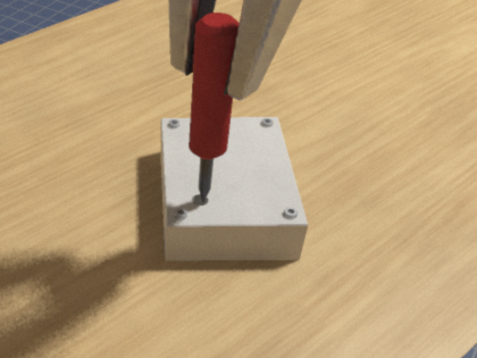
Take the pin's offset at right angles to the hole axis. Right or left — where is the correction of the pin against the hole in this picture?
Left
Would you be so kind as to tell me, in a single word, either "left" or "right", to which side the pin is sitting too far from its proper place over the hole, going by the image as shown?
right
